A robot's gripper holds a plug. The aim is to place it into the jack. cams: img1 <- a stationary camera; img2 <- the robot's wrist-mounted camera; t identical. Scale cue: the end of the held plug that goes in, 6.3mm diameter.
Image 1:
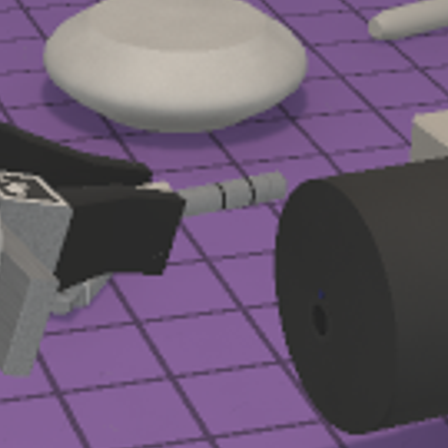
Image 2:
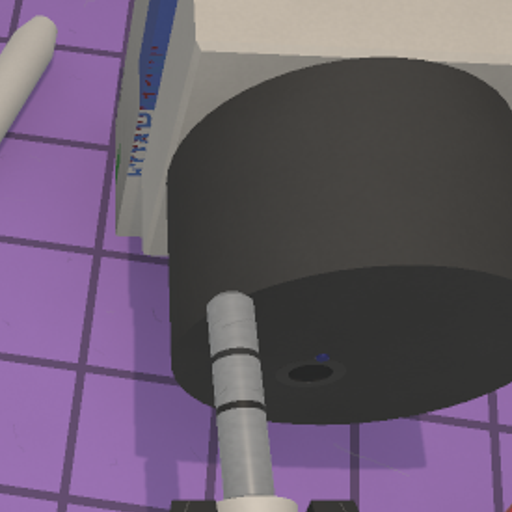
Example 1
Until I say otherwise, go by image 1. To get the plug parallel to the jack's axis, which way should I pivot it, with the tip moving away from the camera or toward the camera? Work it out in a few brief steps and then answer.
Tip at [282, 184]
20 mm back along its center line: [206, 199]
If it were straight, that would be at [204, 197]
The difference has a component of 1.2 px toward the camera
At about 1.77 px/mm, that's 1.2 / 1.77 = 0.7 mm
Its rear end leans asin(0.7 / 20) = 2° that way, so its tip points away from the camera
Final answer: toward
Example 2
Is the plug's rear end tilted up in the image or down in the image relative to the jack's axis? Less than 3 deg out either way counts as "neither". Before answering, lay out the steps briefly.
Tip at [282, 184]
20 mm back along its center line: [206, 199]
If it were straight, that would be at [204, 197]
The difference has a component of 1.9 px down in the image
At about 4.43 px/mm, that's 1.9 / 4.43 = 0.4 mm
Its rear end leans asin(0.4 / 20) = 1° that way, so its tip points up in the image
Final answer: neither
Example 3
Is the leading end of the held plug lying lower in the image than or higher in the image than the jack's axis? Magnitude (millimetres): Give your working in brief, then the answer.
Tip at [282, 184], jack at [320, 319]
Gap along the axis ≈ 1.1 mm
Pushed straight in, it lands at [287, 183]
Its miss has a component of 139.6 px up in the image
Scale that way ≈ 4.4 px/mm
Offset = 139.6 / 4.4 = 31.7 mm
Final answer: higher, 31.7 mm
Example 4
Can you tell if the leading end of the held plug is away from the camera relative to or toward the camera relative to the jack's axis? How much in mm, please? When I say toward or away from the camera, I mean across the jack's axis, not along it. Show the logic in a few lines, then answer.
Image 1: tip at [282, 184], jack at [320, 319]
Image 2: tip at [229, 299], jack at [310, 373]
Let g be the gap along the axis, d the offset away from image 1's camera, and s the offset downward in image 1
s ≈ -31.7 mm
In image 1 it looks 2.2 mm out along the axis: 0.9 g + 0.44 d + 0.02 s = 2.2
In image 2 it looks -9.8 mm across the axis (right is positive): -0.98 d + 0.19 s = -9.8
Solving: g = 1.3 mm, d = 3.9 mm
Final answer: away, 3.9 mm
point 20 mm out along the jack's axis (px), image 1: [241, 335]
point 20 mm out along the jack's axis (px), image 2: [321, 490]
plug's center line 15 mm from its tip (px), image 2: [239, 398]
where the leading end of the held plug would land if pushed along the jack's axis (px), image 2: [228, 291]
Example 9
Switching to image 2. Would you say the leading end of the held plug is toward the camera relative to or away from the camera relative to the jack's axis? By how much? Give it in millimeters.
toward, 30.0 mm
